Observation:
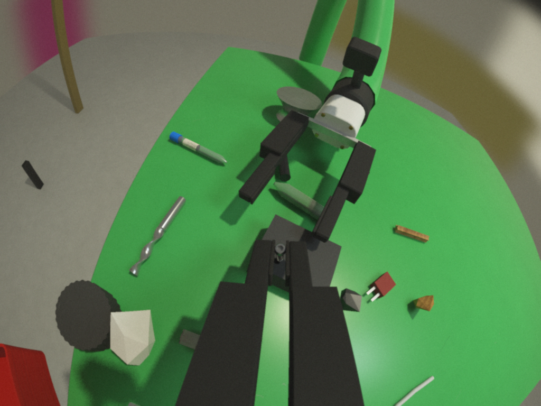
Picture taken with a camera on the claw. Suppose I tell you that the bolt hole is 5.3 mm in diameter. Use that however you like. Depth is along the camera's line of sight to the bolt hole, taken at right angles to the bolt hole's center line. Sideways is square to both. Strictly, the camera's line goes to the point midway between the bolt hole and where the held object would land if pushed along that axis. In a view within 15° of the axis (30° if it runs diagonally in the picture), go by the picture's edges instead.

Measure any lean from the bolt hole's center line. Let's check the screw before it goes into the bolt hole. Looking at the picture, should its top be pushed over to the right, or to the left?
Right
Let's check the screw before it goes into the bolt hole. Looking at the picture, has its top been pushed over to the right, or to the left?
Left
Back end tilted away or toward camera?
toward
